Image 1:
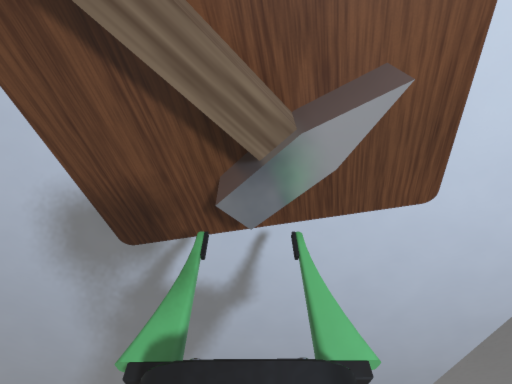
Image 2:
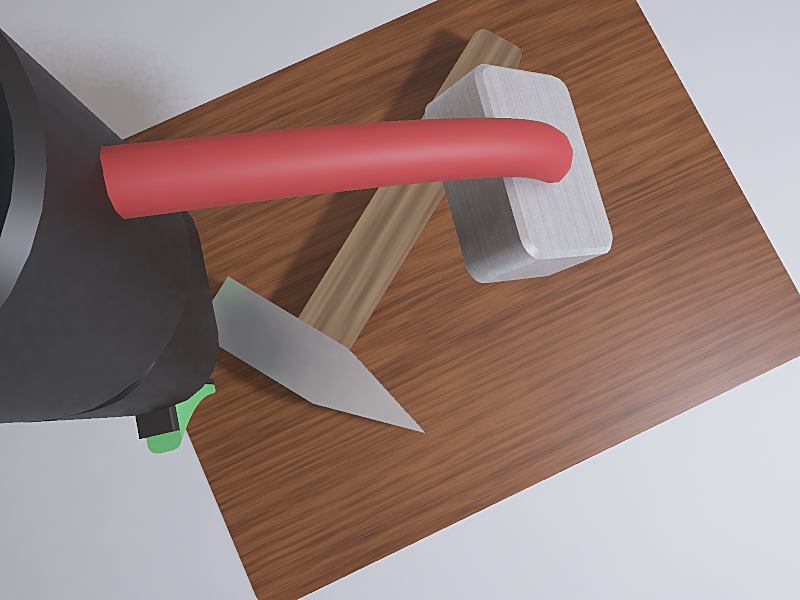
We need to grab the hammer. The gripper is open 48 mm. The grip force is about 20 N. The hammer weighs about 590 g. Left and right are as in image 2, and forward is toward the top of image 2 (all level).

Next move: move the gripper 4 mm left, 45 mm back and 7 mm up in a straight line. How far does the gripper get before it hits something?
All the way
